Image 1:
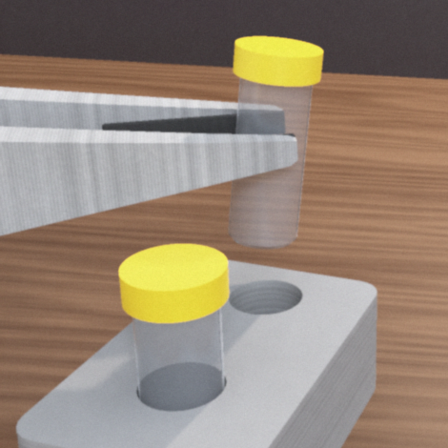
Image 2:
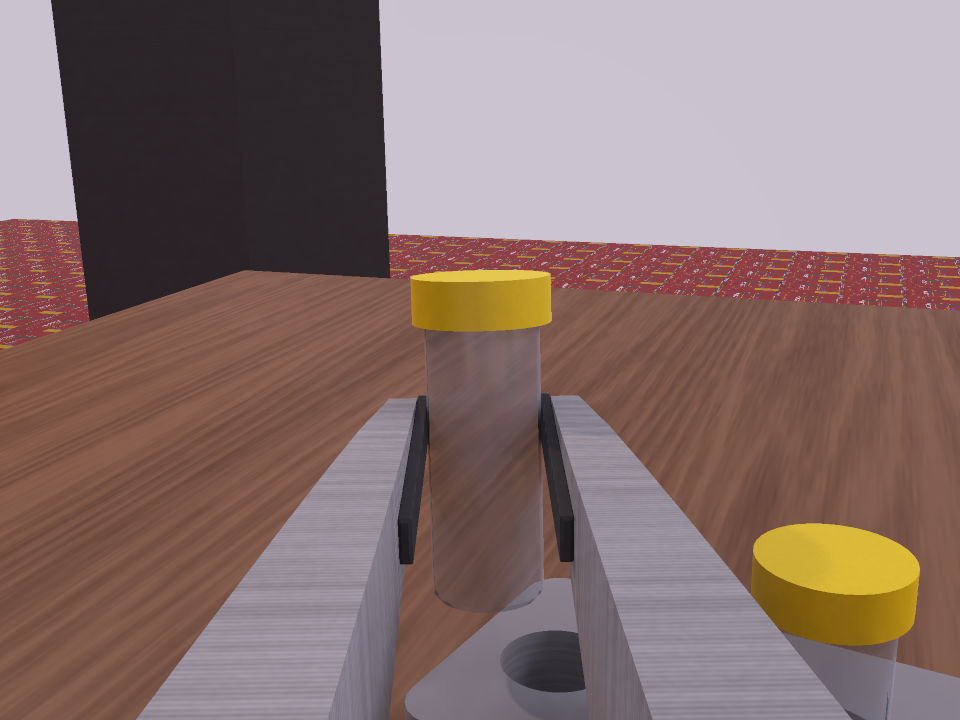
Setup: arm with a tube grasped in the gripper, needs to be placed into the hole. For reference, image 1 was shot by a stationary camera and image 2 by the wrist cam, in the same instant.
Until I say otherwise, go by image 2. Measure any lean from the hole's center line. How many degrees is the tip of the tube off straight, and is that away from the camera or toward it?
6°, toward the camera
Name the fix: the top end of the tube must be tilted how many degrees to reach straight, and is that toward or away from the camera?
6 degrees toward the camera
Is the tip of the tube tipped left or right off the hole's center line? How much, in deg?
right, 1°
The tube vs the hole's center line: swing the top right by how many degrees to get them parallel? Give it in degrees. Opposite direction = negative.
+1
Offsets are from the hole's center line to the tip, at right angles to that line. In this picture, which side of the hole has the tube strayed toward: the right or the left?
It has strayed toward the left.
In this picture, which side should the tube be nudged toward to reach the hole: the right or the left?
It should be nudged toward the right.
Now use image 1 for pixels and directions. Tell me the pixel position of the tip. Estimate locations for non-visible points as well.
[262, 236]
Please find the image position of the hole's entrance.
[266, 296]
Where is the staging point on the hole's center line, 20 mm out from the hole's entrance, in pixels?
[263, 215]
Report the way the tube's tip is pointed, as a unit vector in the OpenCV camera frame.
[-0.15, 0.94, 0.30]
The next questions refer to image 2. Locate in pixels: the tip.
[488, 592]
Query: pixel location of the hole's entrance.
[556, 659]
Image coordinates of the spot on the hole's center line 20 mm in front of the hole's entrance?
[557, 532]
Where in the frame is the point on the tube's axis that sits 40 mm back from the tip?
[481, 313]
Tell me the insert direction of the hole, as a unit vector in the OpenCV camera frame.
[0.02, 0.96, 0.27]
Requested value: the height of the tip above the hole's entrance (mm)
10.6 mm
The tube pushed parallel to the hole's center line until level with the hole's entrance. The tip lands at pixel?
[489, 658]
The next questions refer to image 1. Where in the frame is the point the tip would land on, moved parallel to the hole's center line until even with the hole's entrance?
[263, 277]
